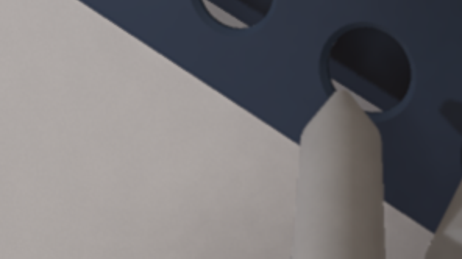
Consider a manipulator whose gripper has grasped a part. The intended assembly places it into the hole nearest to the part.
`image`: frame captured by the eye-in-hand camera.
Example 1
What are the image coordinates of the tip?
(342,97)
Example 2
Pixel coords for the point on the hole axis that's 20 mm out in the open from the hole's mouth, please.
(320,119)
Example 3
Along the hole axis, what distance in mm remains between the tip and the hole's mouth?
11.3 mm
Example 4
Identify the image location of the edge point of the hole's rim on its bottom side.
(366,115)
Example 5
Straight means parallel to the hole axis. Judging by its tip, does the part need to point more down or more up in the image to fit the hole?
down
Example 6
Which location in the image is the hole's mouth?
(366,72)
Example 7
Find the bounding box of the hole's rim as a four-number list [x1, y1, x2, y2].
[325, 28, 409, 115]
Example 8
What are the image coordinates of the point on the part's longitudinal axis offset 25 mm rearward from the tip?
(339,234)
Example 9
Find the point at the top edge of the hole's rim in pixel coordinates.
(366,28)
